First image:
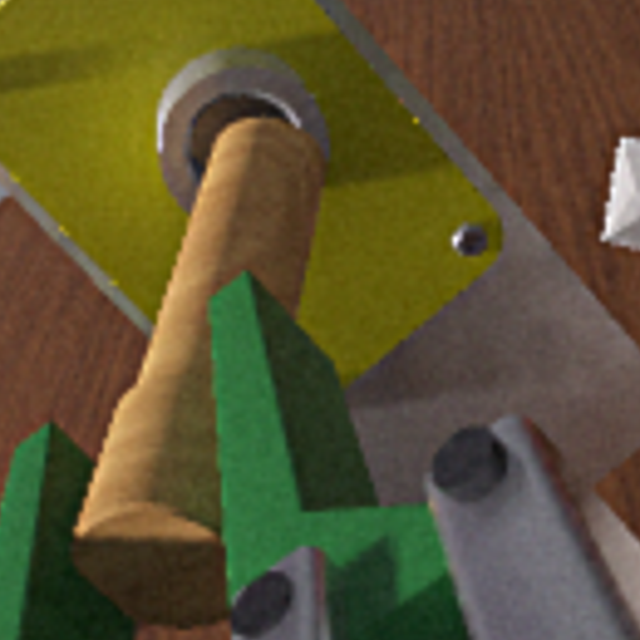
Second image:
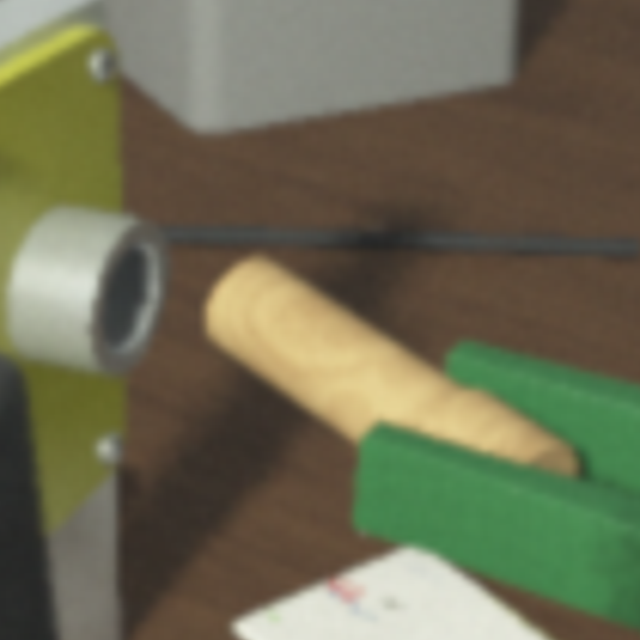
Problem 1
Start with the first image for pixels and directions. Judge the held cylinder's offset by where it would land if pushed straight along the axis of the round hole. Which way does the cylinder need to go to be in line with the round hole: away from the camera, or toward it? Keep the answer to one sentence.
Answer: It needs to go away from the camera.

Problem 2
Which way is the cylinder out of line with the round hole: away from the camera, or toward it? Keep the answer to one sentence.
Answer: It is out of line toward the camera.

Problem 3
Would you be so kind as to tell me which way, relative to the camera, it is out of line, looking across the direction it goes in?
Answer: Toward the camera

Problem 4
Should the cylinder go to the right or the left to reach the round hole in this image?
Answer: The left

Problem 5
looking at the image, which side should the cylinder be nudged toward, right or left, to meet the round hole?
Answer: left

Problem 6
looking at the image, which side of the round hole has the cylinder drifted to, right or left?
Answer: right

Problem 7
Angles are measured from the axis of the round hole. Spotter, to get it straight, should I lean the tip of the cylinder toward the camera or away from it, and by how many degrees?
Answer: Away from the camera, 16.2°

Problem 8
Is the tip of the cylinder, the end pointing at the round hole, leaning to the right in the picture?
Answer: Yes

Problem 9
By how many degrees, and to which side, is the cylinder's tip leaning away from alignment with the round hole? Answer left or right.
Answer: 20.1 degrees, right
